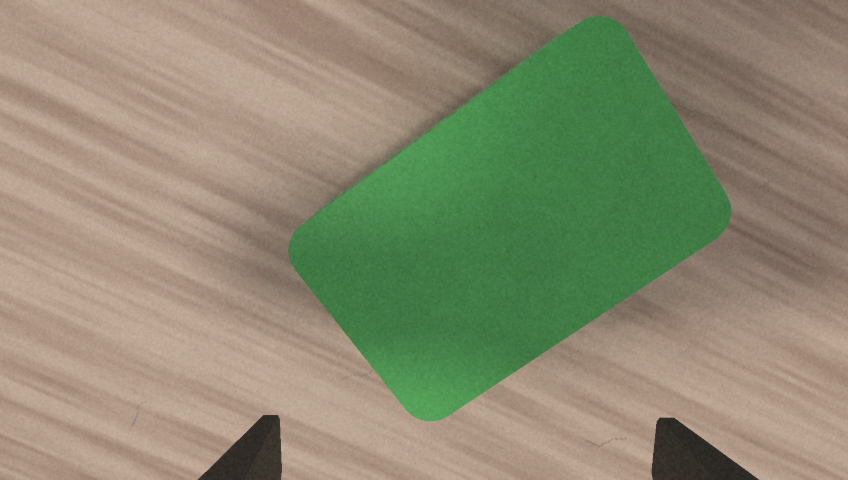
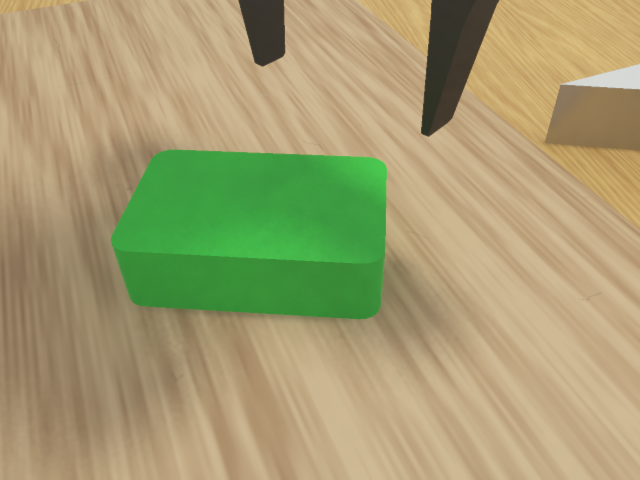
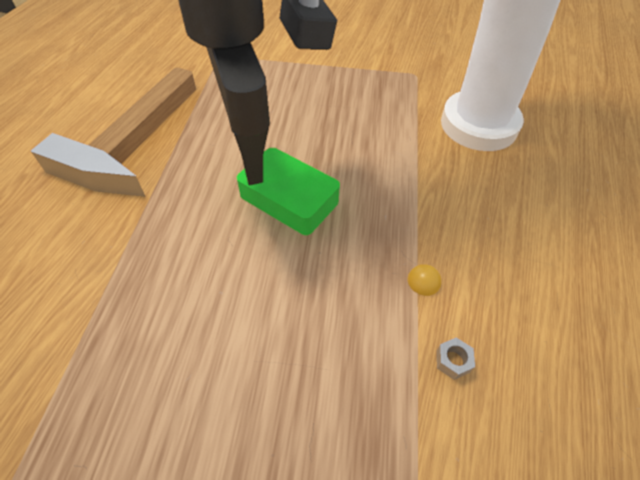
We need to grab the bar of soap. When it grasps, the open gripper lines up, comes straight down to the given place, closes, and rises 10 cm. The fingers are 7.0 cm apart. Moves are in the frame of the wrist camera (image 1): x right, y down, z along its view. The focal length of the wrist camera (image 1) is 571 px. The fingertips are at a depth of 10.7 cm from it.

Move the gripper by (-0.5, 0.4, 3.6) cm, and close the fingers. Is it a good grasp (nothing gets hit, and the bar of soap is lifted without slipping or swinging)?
No.

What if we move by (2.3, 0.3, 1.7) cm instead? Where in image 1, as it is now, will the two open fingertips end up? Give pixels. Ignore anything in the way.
(406, 432) and (728, 434)

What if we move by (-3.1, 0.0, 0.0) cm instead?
(113, 444) and (487, 446)
